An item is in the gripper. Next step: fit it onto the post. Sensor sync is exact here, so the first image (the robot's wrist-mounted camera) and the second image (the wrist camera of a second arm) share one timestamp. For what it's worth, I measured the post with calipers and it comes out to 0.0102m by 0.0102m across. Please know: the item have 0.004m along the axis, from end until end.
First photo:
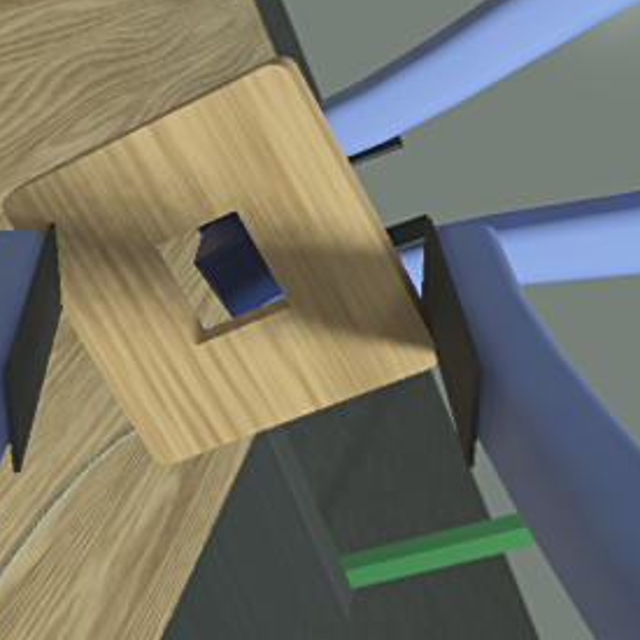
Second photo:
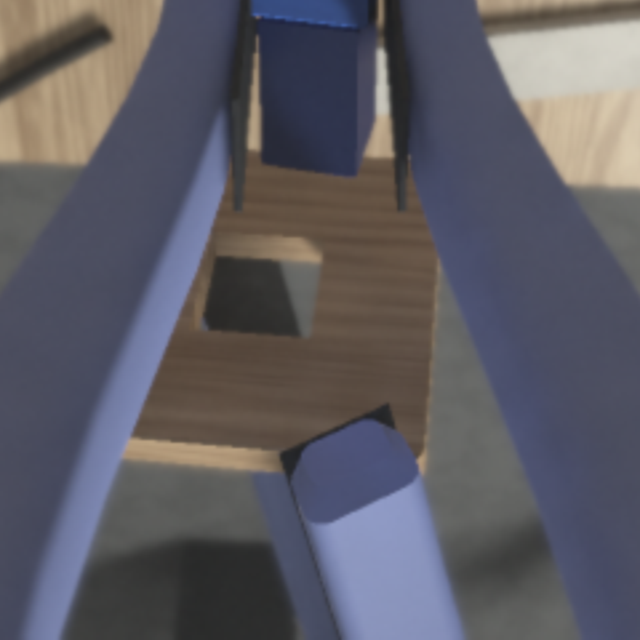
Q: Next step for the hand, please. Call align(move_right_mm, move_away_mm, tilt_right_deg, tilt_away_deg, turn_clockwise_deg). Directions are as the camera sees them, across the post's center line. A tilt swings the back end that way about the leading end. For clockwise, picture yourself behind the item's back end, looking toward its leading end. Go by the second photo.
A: align(6.9, 0.8, -3, -12, -6)
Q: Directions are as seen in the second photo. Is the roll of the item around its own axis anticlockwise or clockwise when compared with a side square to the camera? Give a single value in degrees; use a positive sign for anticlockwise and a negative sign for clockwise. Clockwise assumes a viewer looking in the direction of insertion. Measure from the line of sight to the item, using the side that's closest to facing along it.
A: 16
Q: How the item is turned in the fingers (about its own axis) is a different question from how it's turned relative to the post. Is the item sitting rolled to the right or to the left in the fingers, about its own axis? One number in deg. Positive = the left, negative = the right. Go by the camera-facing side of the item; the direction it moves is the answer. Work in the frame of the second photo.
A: 29
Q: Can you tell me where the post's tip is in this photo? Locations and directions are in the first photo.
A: (244, 275)
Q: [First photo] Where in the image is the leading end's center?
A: (224, 264)
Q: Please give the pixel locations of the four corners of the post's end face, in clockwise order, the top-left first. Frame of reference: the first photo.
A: (201, 266), (252, 233), (287, 283), (236, 316)
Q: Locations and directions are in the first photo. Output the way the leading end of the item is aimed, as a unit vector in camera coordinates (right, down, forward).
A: [0.23, -0.34, 0.91]
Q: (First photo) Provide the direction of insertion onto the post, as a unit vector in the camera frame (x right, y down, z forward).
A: [0.06, -0.23, 0.97]
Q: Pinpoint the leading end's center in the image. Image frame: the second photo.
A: (258, 282)
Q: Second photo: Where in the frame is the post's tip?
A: (319, 148)
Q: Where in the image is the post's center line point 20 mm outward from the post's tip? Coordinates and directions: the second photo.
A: (319, 292)
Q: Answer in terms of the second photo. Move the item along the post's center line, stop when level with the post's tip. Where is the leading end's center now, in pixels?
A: (255, 154)
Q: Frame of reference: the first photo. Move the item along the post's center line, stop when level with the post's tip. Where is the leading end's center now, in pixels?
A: (233, 227)
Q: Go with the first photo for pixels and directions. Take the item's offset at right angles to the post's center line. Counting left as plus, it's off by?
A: 2.8 mm
